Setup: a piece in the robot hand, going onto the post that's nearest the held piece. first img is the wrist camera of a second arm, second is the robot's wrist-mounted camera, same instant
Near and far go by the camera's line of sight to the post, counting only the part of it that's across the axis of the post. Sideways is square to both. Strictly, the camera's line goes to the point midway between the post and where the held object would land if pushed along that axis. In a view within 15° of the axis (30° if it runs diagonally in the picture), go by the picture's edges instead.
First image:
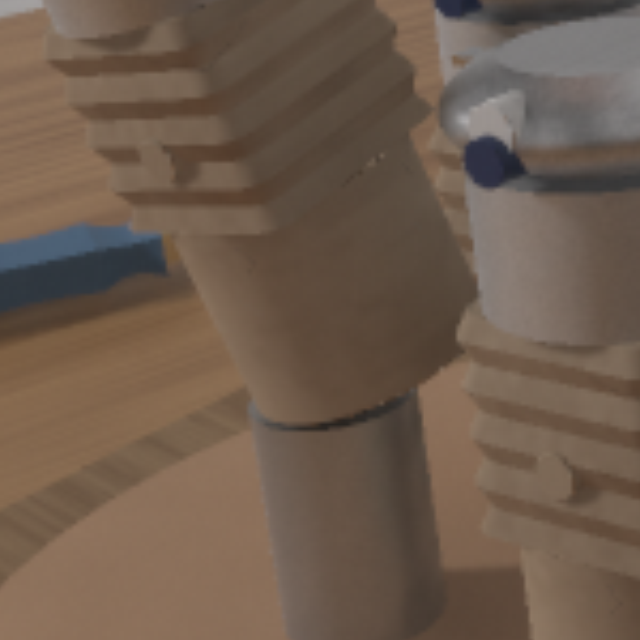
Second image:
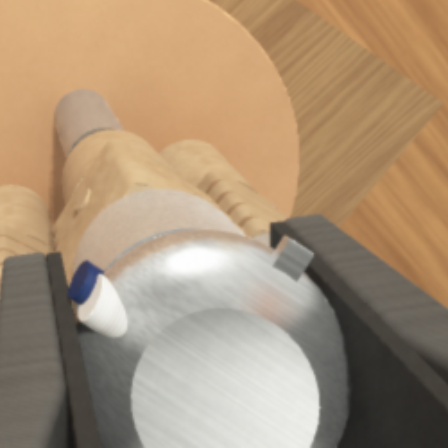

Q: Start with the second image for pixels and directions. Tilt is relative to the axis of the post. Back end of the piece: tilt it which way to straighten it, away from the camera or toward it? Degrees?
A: Away from the camera, 15°

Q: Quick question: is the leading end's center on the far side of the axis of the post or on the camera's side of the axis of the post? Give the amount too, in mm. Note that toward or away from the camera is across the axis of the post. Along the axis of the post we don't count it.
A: 5.0 mm to the far side

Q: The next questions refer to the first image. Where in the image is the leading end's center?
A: (372,354)

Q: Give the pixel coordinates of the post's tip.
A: (333,395)

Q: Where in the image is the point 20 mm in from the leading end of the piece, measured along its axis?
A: (300,203)

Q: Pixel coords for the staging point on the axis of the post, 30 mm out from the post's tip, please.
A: (295,143)

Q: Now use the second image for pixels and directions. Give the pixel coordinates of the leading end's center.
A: (113,181)

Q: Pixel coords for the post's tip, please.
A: (102,159)

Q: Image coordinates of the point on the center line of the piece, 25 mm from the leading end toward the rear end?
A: (133,219)

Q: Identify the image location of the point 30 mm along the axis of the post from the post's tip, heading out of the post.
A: (137,233)

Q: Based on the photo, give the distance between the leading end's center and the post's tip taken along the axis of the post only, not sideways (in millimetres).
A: 3.7

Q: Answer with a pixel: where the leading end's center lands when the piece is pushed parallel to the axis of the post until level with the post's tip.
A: (110,173)

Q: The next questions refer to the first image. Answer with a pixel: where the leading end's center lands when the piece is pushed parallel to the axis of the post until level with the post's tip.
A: (376,384)
